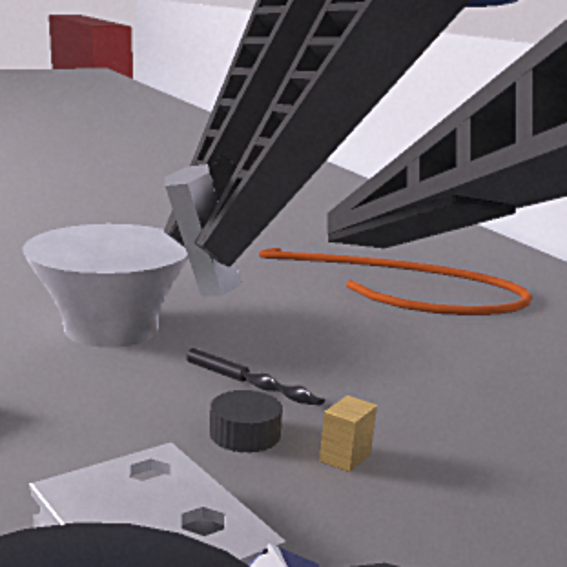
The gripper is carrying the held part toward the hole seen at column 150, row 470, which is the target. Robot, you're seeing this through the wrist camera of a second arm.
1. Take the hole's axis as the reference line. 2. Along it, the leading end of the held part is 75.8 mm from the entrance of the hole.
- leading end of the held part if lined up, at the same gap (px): x=147, y=297
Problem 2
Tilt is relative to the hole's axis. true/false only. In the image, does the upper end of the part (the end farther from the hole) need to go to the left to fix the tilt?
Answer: false
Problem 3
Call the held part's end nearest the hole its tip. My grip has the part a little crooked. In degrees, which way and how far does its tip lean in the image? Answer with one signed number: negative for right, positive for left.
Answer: -17°
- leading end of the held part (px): x=220, y=285
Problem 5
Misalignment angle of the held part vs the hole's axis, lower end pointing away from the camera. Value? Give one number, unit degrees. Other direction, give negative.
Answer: 6
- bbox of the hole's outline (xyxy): [129, 459, 170, 482]
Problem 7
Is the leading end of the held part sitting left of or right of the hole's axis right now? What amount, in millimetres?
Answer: right, 27.7 mm
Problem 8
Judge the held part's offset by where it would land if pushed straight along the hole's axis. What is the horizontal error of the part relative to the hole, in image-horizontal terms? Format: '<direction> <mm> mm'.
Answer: right 27.7 mm
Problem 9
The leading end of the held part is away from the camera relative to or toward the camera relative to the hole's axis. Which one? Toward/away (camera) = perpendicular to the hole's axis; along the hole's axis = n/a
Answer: away
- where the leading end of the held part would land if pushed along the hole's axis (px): x=216, y=452
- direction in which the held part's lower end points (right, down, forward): [0.27, 0.79, 0.55]
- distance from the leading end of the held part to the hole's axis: 31.6 mm
